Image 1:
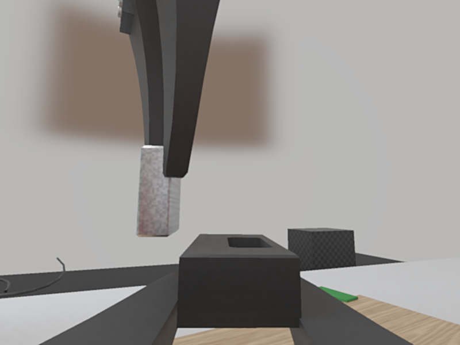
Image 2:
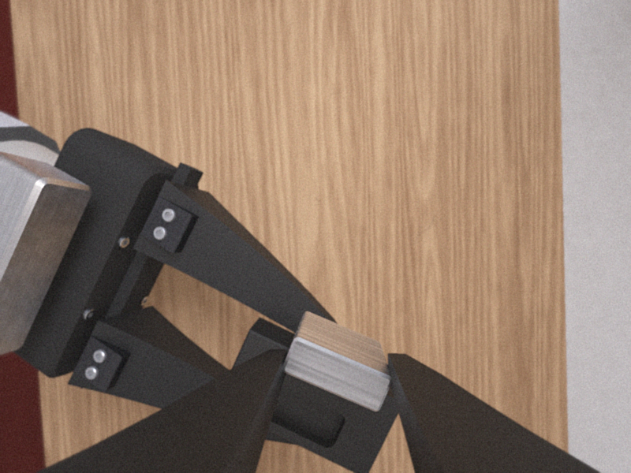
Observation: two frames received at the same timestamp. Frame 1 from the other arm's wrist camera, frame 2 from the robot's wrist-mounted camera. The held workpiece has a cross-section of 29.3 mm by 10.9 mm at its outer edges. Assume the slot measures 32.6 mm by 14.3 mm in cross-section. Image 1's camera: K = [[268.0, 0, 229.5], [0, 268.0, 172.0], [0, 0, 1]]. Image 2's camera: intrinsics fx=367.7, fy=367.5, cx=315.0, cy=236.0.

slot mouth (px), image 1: [246, 241]
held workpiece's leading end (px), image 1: [160, 233]
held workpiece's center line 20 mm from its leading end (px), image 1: [162, 180]
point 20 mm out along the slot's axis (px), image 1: [247, 188]
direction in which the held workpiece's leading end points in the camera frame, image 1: [-0.01, 0.99, -0.14]
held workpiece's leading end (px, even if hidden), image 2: [337, 339]
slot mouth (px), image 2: [299, 414]
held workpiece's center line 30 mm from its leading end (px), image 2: [336, 375]
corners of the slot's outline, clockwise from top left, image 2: [267, 378], [347, 417], [331, 450], [251, 412]
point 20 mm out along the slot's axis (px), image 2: [292, 448]
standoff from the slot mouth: 3 mm
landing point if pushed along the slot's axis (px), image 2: [337, 337]
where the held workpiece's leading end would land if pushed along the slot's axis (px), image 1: [160, 240]
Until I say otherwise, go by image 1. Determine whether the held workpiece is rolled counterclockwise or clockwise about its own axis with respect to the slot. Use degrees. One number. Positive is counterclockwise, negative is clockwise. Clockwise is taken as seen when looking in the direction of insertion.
2
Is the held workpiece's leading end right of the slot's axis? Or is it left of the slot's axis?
left
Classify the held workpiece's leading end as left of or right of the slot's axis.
left
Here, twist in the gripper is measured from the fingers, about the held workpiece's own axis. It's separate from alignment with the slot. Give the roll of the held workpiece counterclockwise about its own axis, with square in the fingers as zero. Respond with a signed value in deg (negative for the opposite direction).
-22
